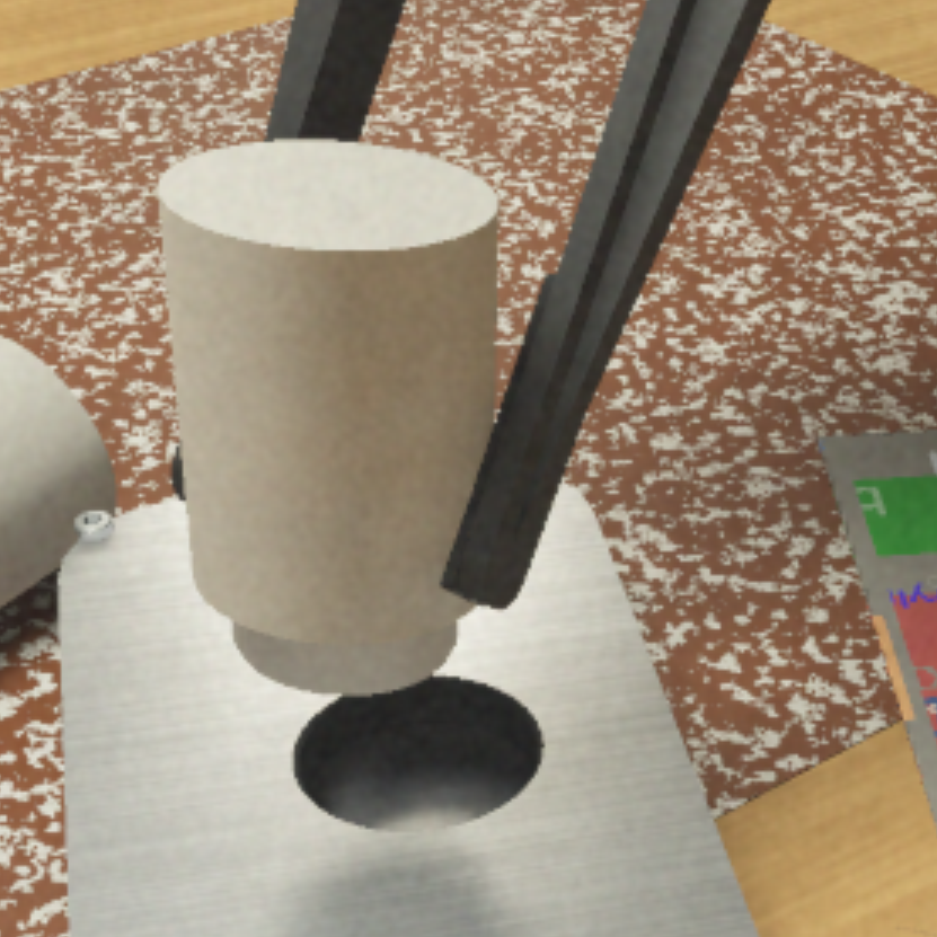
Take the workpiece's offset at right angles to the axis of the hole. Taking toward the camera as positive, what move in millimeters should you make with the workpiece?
2.1 mm

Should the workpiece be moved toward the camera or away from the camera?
toward the camera

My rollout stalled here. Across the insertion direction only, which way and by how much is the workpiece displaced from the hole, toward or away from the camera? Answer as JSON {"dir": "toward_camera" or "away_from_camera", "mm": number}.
{"dir": "away_from_camera", "mm": 2.1}

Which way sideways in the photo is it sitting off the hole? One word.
left

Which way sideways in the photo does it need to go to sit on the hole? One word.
right

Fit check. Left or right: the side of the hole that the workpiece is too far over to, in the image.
Left

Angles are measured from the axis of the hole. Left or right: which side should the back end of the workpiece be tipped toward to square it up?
Left

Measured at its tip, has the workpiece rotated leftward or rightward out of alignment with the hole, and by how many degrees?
Leftward, 6°

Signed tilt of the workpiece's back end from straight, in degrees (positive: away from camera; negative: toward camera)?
+5°
